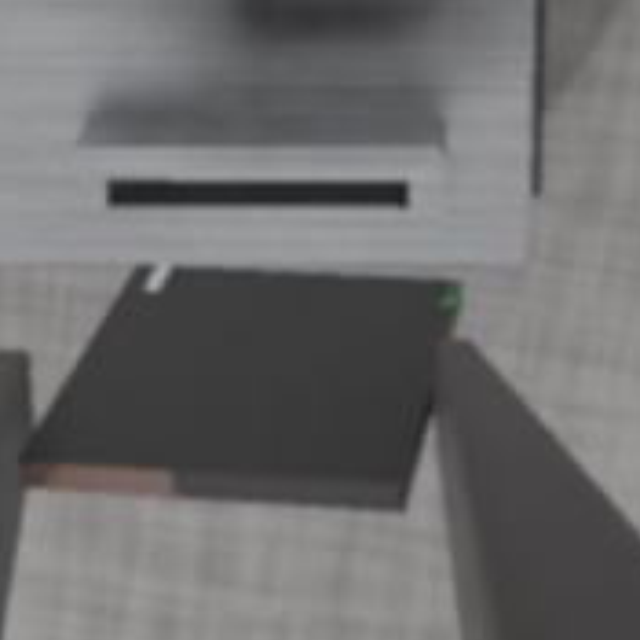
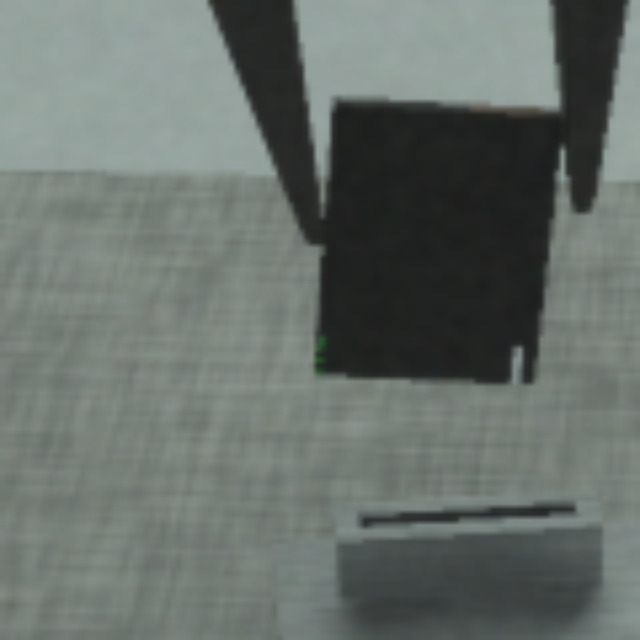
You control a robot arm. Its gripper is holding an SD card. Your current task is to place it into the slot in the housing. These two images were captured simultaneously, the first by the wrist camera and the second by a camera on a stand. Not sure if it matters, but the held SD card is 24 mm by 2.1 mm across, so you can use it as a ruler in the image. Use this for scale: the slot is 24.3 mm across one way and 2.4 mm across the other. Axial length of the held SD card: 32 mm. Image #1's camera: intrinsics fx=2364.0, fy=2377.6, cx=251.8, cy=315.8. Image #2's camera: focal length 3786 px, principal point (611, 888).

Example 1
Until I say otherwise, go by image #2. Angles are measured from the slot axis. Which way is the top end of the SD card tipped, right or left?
It's tipped right.

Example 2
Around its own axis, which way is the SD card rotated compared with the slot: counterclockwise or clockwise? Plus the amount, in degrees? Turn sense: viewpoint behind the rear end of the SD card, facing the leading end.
0°

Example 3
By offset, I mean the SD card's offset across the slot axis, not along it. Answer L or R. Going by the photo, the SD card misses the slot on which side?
L
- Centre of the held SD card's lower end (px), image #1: (298, 283)
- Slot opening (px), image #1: (257, 193)
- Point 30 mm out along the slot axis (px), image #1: (223, 351)
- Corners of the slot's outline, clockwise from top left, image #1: (105, 179), (410, 179), (410, 208), (106, 207)
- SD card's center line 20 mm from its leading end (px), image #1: (245, 401)
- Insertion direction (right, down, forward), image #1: [0.08, -0.40, 0.91]
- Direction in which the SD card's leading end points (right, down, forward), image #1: [0.19, -0.40, 0.90]
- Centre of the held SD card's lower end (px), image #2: (423, 376)
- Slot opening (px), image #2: (468, 514)
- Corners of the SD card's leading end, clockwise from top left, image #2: (313, 367), (532, 376), (534, 386), (314, 376)
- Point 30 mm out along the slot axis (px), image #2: (461, 275)
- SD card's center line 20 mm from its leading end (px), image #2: (439, 210)
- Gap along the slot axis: 18 mm
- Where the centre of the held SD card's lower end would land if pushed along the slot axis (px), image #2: (428, 516)
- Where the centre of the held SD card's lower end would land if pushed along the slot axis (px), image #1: (312, 195)

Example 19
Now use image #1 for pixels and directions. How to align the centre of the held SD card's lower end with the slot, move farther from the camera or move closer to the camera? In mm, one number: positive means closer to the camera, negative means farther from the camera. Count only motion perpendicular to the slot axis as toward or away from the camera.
-1
